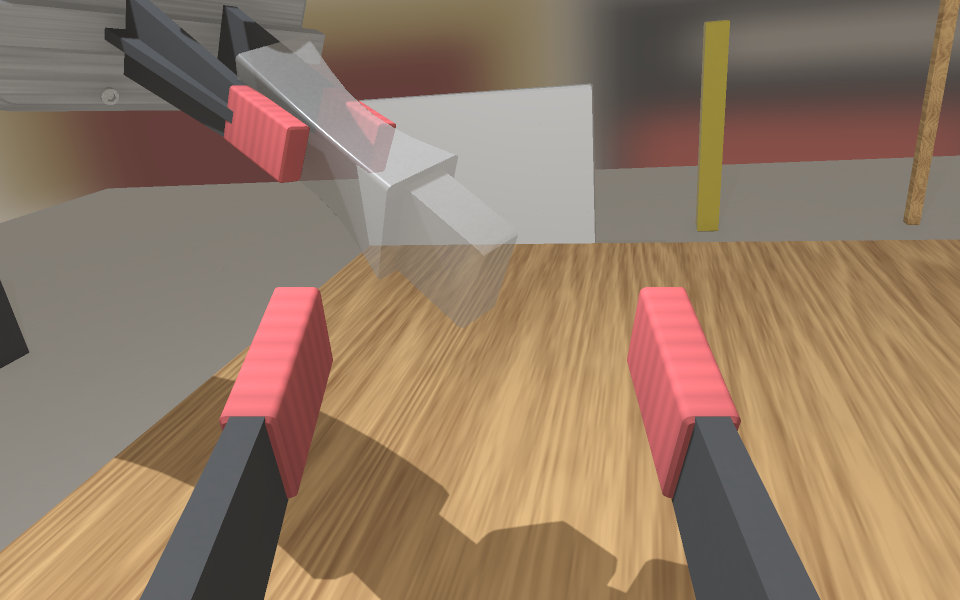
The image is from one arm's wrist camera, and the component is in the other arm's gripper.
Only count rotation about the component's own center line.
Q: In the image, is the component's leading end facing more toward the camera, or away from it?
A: toward
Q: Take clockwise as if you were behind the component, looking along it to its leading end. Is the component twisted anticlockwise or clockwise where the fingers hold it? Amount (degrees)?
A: clockwise, 18.1°
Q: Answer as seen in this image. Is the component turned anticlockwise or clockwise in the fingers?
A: anticlockwise
